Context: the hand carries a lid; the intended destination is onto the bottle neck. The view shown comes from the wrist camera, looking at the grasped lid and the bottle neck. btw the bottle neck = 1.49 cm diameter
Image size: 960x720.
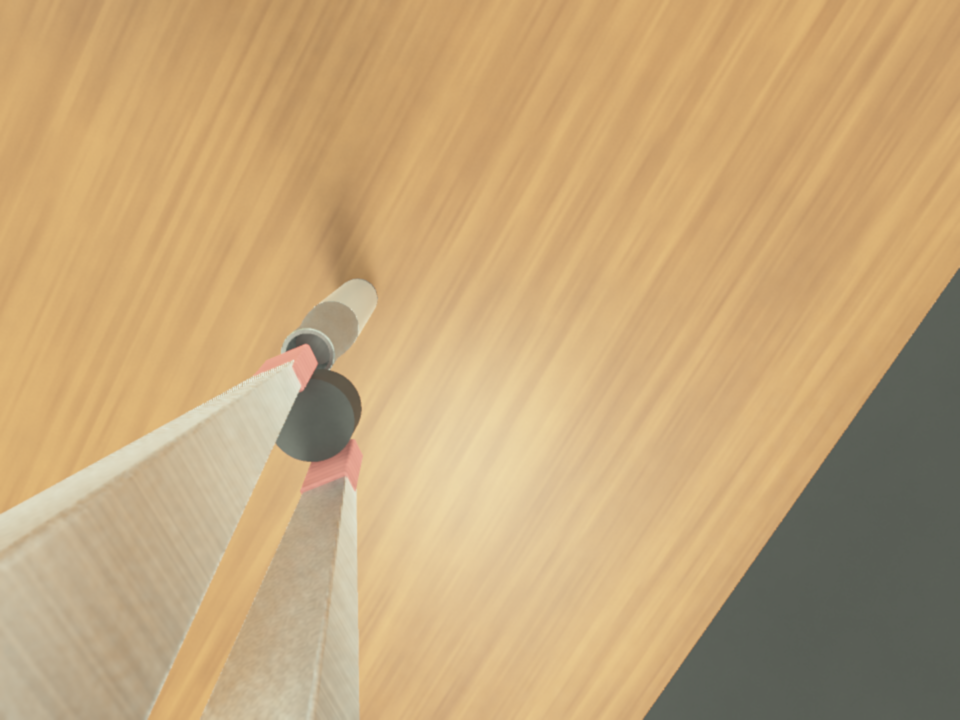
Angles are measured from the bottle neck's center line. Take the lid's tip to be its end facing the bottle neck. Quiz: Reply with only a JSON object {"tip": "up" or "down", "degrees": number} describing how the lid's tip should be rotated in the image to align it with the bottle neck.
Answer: {"tip": "up", "degrees": 4}
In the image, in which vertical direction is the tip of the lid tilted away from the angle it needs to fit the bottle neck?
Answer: Down
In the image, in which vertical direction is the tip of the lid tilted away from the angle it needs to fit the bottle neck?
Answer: Down
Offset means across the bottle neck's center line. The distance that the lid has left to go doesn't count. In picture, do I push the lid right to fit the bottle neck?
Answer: No
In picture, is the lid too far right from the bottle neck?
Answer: Yes
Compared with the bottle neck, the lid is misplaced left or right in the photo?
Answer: Right
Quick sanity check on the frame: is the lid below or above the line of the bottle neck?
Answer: Below
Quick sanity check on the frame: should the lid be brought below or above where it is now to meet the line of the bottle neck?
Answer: Above
